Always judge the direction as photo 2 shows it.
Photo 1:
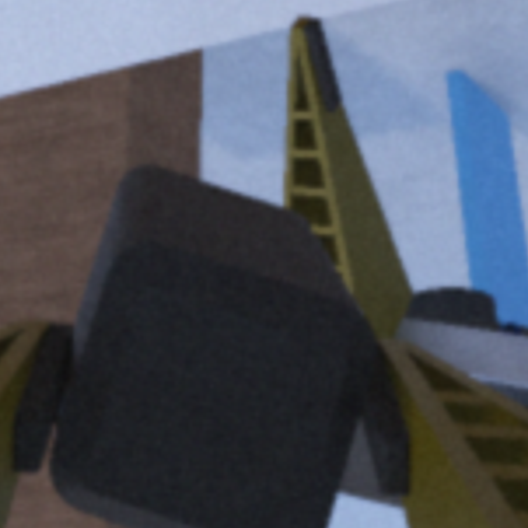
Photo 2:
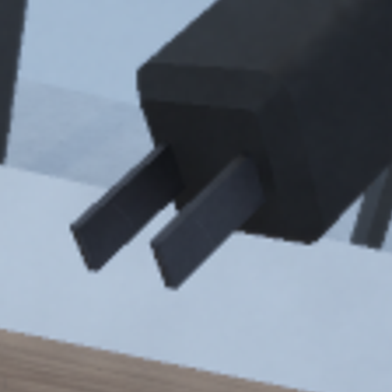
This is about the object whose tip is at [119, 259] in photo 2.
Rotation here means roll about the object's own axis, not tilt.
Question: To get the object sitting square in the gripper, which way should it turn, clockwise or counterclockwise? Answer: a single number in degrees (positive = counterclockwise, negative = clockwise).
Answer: -15.9
